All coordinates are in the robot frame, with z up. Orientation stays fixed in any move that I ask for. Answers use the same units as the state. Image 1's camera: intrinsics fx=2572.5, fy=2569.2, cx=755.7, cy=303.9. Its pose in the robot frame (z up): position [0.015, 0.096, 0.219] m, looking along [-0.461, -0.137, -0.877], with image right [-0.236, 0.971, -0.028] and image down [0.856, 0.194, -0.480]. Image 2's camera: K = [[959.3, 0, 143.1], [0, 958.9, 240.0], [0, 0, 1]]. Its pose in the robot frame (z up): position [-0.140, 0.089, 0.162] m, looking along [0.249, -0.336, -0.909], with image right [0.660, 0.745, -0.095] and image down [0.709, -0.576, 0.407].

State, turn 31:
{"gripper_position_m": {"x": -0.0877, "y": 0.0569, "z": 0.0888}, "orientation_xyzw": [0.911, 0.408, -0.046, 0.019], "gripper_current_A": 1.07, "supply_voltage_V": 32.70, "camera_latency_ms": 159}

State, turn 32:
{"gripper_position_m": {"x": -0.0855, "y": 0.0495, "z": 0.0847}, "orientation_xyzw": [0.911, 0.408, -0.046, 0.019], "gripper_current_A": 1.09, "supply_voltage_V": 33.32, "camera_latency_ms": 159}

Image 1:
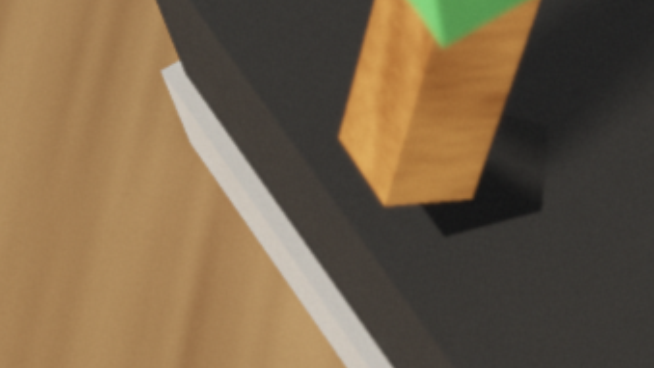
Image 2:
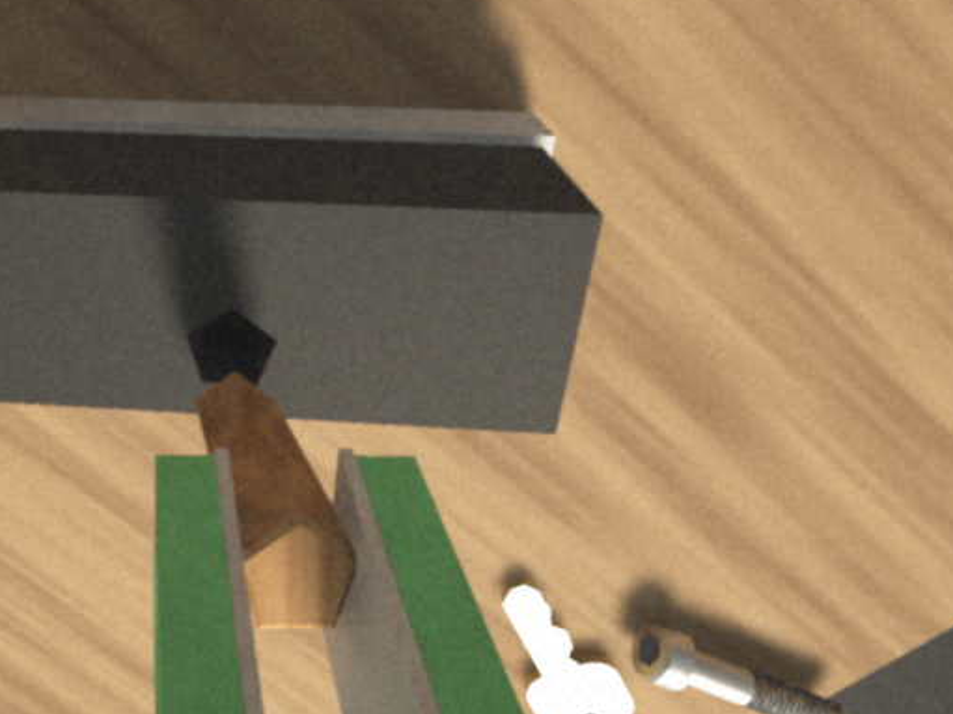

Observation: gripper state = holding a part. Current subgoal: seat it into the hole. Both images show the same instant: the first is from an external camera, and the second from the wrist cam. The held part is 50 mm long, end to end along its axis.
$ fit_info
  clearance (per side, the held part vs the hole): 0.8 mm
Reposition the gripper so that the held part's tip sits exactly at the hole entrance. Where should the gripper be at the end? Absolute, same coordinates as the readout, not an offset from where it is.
{"x": -0.0898, "y": 0.0525, "z": 0.0771}

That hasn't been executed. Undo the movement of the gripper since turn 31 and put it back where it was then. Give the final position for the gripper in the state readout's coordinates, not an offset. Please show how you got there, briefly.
Now at {"x": -0.0855, "y": 0.0495, "z": 0.0847}
Move by {"x": -0.0022, "y": 0.0074, "z": 0.0041}
x: -0.0855 - 0.0022 = -0.0877
y: 0.0495 + 0.0074 = 0.0569
z: 0.0847 + 0.0041 = 0.0888
Answer: {"x": -0.0877, "y": 0.0569, "z": 0.0888}
